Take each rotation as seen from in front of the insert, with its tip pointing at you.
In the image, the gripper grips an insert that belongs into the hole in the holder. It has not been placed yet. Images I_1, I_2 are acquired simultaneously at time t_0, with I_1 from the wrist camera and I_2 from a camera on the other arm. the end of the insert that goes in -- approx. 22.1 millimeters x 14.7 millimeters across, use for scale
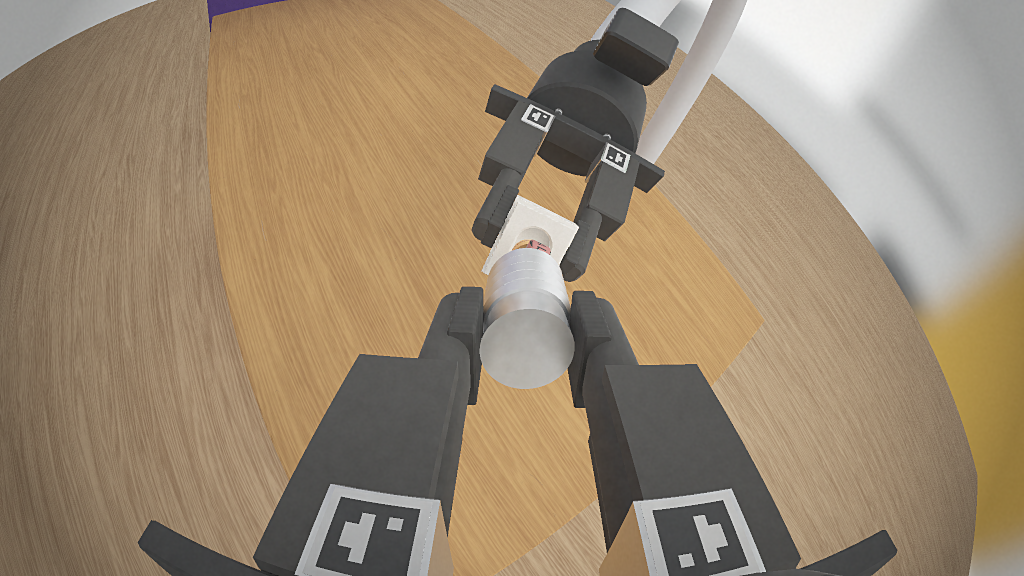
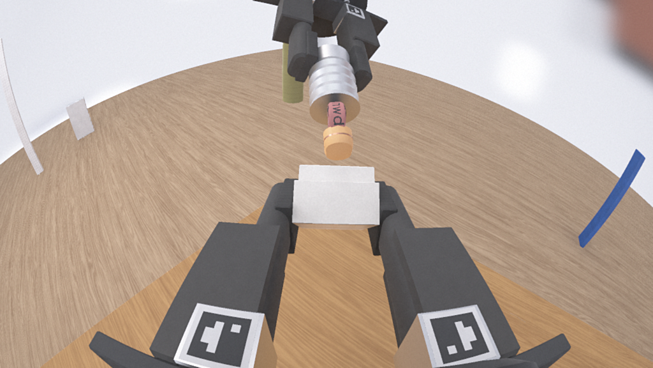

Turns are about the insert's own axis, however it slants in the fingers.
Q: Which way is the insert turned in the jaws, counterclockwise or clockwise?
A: Counterclockwise
